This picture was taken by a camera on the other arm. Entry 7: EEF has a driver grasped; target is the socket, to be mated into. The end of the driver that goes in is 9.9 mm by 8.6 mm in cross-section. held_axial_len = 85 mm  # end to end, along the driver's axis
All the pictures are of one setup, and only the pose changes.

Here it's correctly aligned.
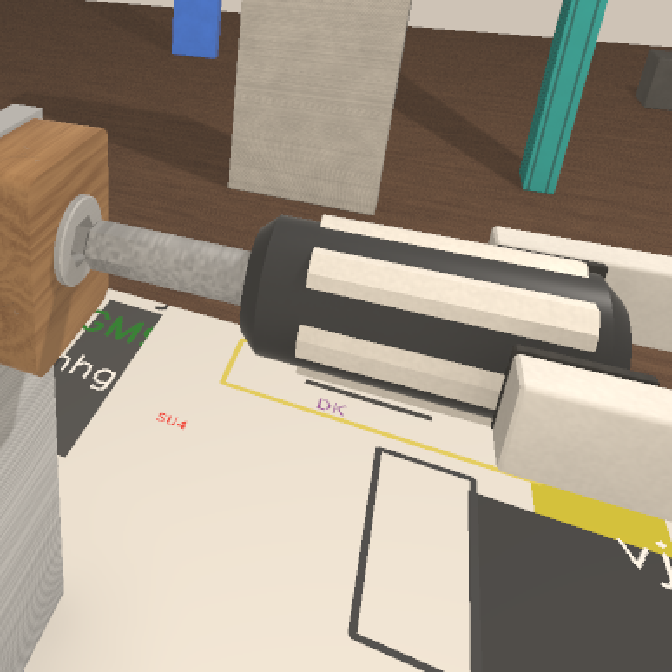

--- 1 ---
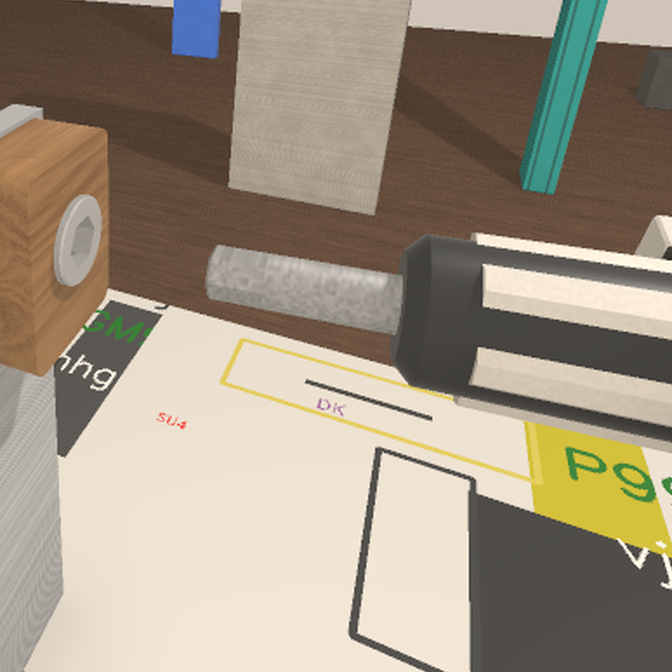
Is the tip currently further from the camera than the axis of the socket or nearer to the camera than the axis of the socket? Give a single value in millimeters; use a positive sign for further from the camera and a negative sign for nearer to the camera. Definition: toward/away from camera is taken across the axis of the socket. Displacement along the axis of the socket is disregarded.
-0.1

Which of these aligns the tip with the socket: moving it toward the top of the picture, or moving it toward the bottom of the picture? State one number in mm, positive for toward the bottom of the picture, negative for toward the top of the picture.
-0.1

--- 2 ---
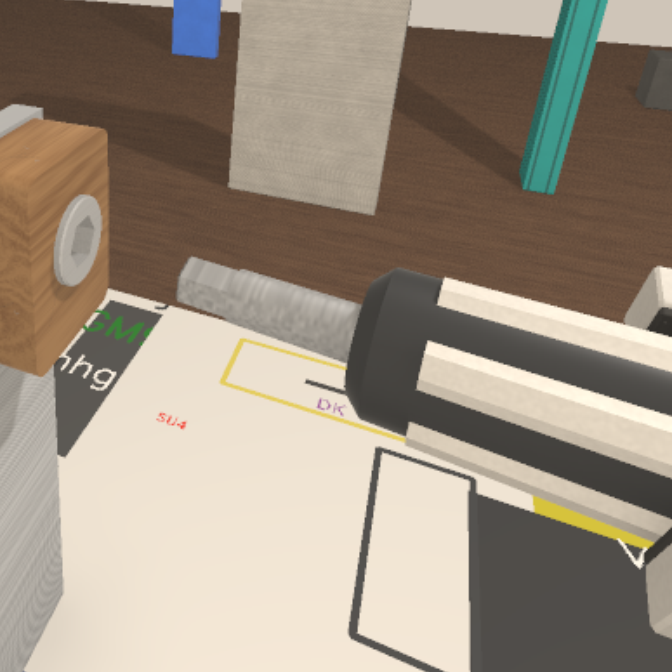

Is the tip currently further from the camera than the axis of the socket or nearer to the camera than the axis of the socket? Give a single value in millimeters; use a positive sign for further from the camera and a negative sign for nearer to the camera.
1.8

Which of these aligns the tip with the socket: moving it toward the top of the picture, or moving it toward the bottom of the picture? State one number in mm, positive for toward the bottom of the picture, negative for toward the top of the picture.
-2.7

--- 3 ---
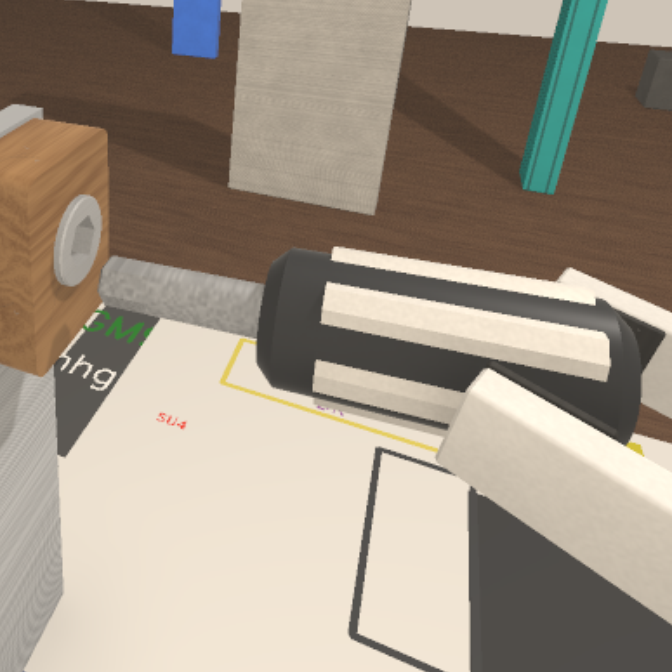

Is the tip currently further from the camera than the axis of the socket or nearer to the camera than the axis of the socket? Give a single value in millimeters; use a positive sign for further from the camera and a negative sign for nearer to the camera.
4.2

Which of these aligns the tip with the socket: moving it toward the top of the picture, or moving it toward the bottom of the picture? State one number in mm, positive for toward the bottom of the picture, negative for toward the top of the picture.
-6.3

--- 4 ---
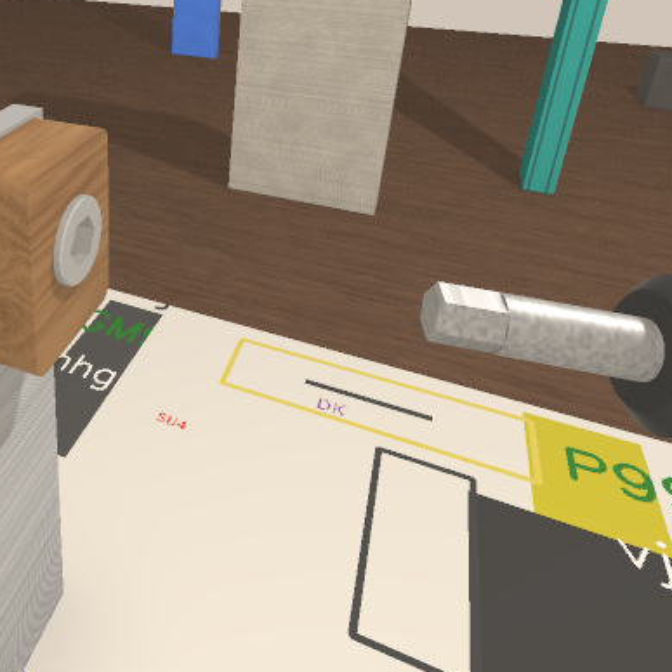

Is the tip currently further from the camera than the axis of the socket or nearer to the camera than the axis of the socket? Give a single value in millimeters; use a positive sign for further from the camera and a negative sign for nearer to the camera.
0.1

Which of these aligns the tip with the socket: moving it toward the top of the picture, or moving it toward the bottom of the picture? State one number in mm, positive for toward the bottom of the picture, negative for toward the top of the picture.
1.5

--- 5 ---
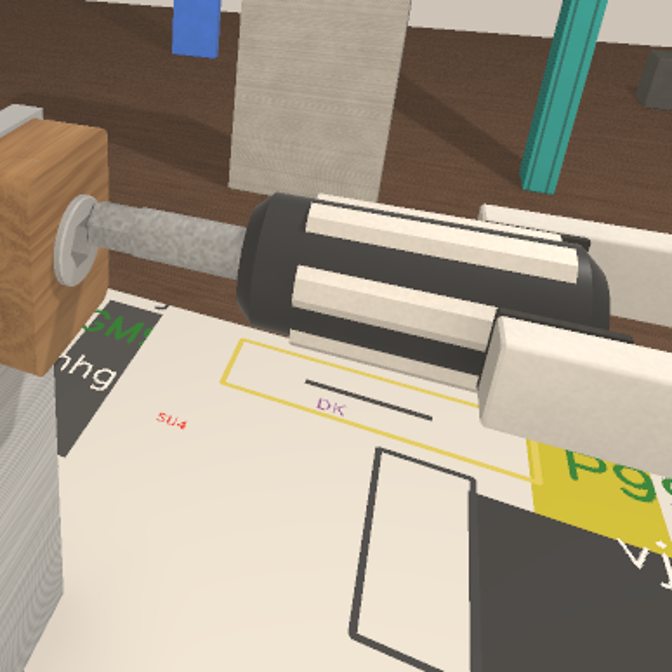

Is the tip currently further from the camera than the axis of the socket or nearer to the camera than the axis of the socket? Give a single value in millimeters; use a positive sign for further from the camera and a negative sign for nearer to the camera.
3.3

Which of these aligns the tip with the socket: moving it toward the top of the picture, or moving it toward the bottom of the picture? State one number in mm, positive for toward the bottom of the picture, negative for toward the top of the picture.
4.2
